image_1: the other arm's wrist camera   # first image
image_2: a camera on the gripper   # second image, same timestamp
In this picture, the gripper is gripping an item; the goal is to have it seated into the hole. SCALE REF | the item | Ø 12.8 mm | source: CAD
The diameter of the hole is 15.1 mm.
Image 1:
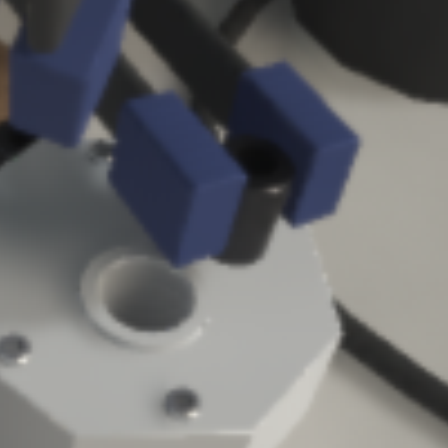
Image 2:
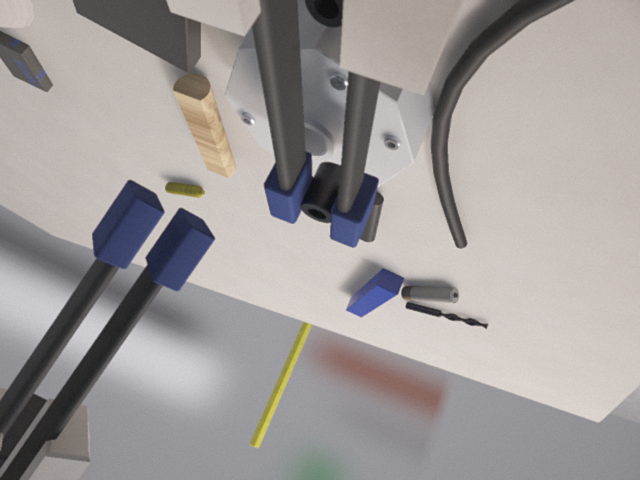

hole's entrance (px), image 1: (146, 293)
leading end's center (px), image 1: (230, 237)
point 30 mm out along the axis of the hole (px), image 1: (180, 157)
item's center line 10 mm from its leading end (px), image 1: (245, 193)
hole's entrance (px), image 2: (306, 141)
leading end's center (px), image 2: (335, 172)
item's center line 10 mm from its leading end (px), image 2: (324, 196)
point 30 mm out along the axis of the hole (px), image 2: (270, 210)
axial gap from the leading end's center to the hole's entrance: 0.78 cm
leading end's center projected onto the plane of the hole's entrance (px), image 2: (343, 155)
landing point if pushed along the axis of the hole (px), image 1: (220, 269)

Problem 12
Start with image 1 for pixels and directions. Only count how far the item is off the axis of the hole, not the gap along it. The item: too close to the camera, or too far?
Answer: Too far

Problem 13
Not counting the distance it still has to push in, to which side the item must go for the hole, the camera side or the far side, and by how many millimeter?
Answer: To the camera side, 9.8 mm.

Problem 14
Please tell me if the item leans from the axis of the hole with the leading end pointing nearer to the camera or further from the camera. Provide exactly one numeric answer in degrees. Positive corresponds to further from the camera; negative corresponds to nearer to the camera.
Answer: 0

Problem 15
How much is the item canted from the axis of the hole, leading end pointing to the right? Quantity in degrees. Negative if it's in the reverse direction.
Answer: -1
